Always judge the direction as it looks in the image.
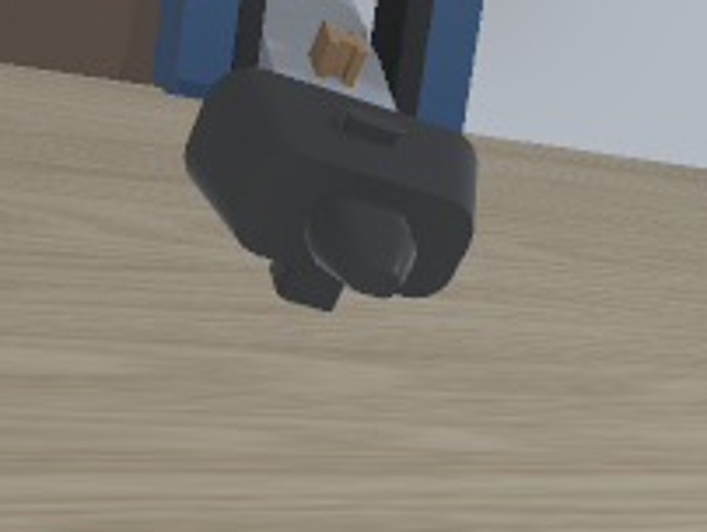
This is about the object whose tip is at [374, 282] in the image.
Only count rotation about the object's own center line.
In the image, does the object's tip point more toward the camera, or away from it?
toward

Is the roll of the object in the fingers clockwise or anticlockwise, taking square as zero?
clockwise
